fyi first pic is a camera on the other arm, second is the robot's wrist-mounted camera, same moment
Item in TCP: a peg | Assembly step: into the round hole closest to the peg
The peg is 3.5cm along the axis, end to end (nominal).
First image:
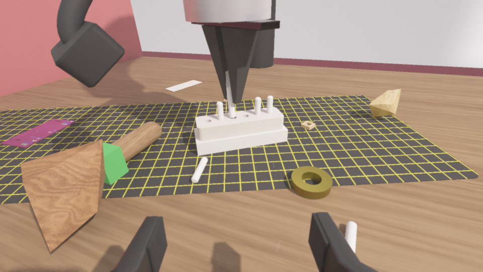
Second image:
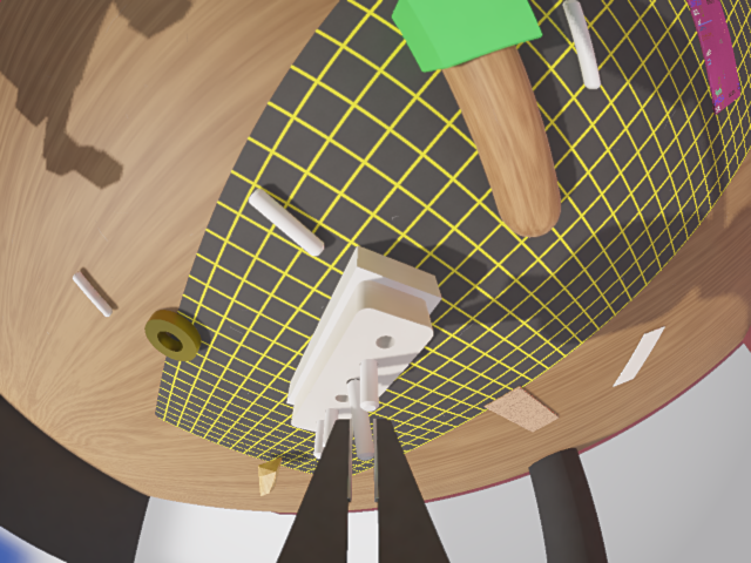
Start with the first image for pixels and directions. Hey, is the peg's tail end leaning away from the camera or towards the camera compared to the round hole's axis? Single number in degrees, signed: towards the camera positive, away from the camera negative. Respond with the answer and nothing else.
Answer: -7.8
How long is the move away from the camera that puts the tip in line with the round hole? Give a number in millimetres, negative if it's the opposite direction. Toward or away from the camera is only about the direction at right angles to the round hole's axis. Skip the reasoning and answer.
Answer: +0.6
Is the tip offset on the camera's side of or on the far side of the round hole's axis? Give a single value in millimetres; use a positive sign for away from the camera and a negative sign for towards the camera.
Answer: -0.6
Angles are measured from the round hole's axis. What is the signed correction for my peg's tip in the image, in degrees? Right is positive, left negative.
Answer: -3.0°
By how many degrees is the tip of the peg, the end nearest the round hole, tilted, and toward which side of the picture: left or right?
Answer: 3.0° to the right
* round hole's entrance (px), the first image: [233, 117]
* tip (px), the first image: [232, 117]
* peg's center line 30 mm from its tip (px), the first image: [229, 91]
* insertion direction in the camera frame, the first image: [0.03, 0.86, 0.50]
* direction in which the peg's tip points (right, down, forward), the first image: [0.09, 0.92, 0.38]
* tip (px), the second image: [354, 382]
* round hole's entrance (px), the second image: [354, 382]
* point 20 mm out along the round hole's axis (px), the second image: [353, 422]
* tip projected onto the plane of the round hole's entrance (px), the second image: [354, 381]
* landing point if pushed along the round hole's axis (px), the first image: [232, 117]
